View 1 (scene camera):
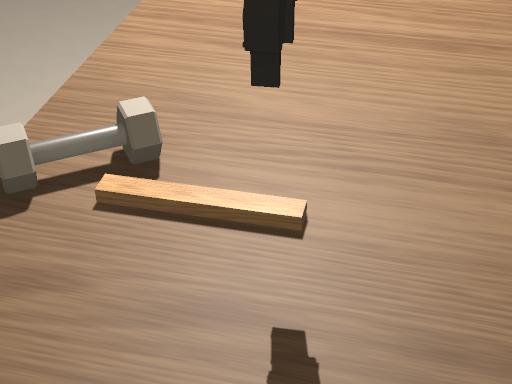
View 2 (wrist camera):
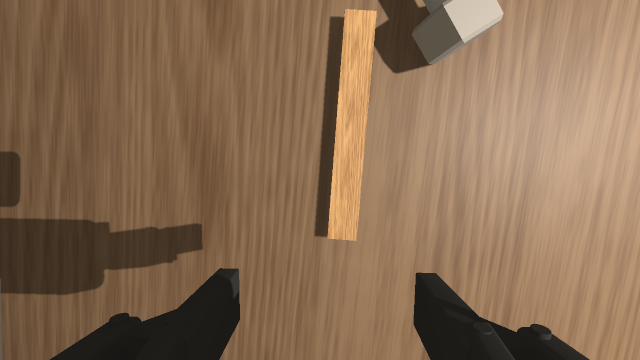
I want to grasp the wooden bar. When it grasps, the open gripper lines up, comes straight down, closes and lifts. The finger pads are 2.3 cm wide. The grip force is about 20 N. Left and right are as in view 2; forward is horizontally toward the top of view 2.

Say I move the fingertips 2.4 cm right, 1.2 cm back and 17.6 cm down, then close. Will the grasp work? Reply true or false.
false

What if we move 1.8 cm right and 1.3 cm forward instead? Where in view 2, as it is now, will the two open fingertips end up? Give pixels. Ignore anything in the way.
(283, 264) and (461, 268)
